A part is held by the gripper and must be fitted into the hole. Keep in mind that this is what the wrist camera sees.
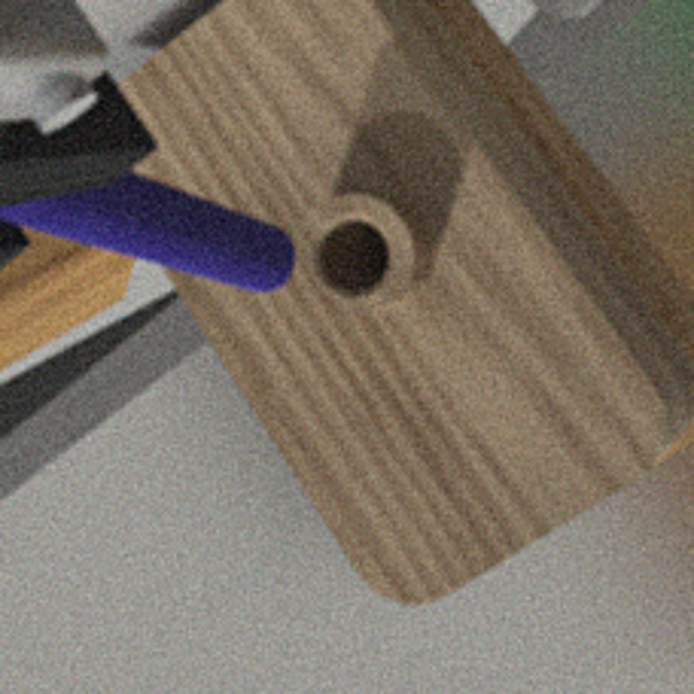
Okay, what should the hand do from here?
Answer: Tilt the part's back end 9.0 degrees toward the bottom of the picture, pivoting on its tip. Move the part 1 mm toward the bottom of the picture and 4 mm nearer to the camera. Then slide it straight in.
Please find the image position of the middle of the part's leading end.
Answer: [262, 257]
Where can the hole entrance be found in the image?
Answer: [353, 255]
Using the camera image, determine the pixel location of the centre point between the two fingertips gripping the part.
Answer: [45, 175]
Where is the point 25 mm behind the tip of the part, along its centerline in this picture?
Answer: [189, 233]
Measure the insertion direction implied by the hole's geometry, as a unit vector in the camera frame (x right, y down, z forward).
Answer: [0.45, 0.08, 0.89]
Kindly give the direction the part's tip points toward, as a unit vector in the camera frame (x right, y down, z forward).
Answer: [0.48, 0.23, 0.85]
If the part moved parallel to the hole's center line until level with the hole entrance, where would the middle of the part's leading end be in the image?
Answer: [324, 250]
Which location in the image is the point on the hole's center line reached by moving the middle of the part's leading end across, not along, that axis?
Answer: [293, 263]
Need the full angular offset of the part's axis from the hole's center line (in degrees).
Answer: 9.1
